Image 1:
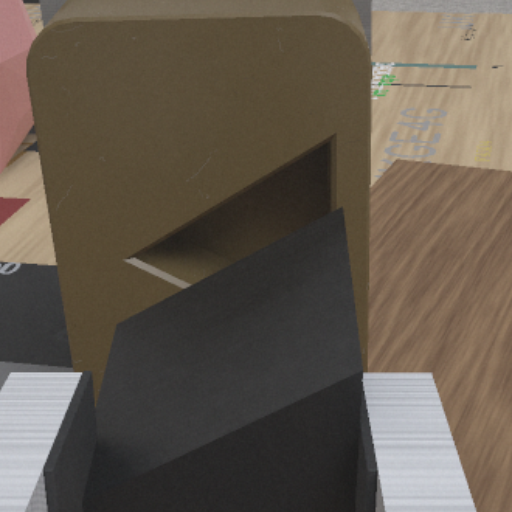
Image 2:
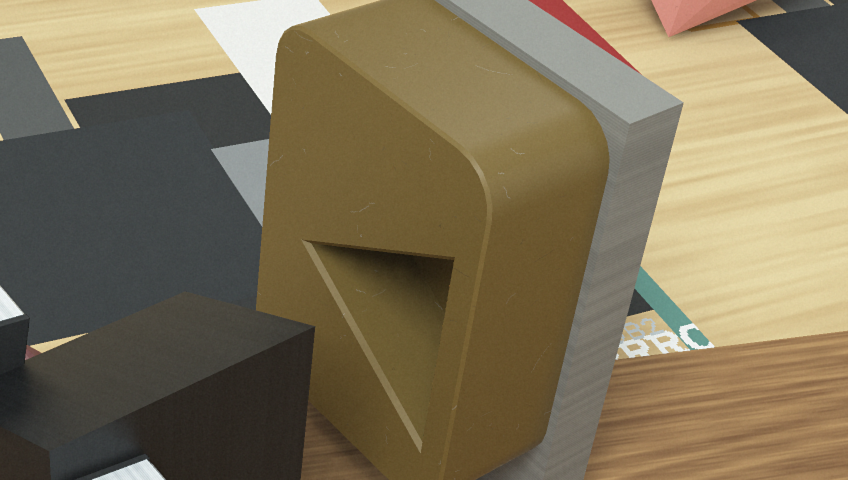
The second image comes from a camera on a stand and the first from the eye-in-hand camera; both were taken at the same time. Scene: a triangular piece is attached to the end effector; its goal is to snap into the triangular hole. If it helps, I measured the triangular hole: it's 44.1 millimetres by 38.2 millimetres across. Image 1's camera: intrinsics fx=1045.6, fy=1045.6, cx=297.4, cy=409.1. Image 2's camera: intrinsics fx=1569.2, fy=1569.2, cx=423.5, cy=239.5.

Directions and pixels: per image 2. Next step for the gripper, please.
Twist the triangular piece 2 degrees anticlockwise, as seen from its tail end. Then guide it straight in.
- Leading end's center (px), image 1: [264, 324]
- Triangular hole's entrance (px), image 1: [265, 256]
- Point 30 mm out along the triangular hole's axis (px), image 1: [264, 329]
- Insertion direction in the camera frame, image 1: [-0.02, -0.54, 0.84]
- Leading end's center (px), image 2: [264, 373]
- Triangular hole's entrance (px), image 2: [389, 318]
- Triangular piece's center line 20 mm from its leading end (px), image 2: [166, 420]
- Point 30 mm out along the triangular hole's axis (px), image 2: [256, 377]
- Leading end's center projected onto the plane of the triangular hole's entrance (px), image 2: [389, 318]
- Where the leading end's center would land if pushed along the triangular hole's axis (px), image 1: [266, 256]
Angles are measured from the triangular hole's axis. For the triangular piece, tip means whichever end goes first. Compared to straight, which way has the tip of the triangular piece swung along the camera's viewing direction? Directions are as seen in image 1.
Toward the camera
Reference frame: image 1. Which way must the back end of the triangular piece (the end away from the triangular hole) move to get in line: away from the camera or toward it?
Toward it
